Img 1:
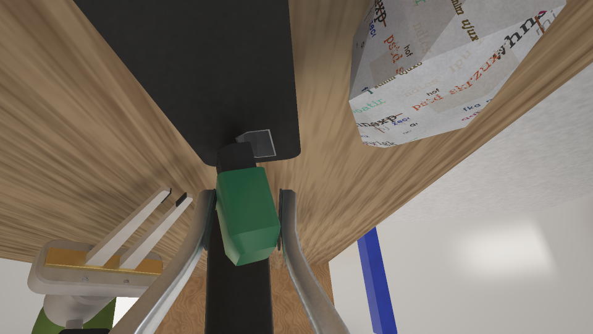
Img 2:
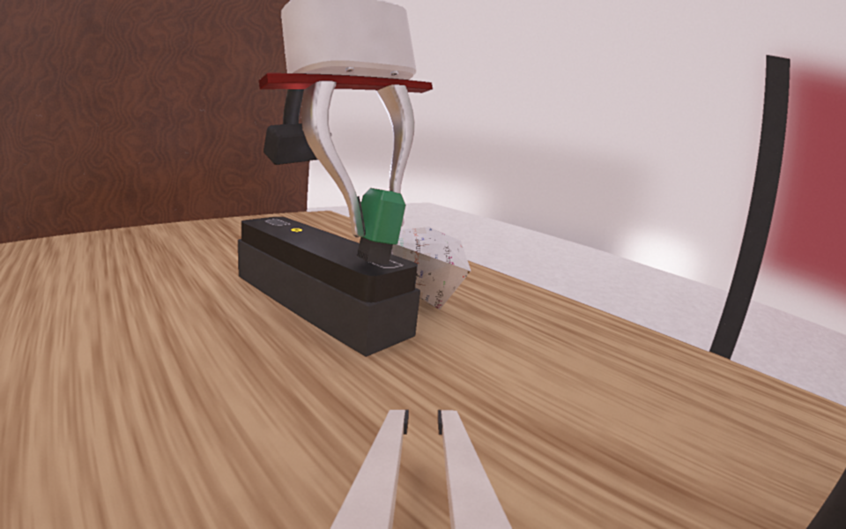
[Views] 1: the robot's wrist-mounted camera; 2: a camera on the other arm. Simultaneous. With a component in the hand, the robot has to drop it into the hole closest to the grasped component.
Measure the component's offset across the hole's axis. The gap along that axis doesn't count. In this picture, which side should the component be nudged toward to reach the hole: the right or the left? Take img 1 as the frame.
It should be nudged toward the right.
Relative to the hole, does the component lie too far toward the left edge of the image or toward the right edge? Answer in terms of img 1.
It lies too far toward the left edge.
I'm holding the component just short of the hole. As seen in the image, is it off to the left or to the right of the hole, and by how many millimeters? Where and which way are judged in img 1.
To the left, 10.5 mm
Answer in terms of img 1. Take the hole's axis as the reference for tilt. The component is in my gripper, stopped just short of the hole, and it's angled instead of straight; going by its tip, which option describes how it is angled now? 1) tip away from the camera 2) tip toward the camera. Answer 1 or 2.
1
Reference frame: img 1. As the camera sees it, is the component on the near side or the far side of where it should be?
the far side
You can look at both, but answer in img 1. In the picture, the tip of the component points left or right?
left
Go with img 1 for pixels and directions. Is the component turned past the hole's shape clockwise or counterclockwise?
clockwise
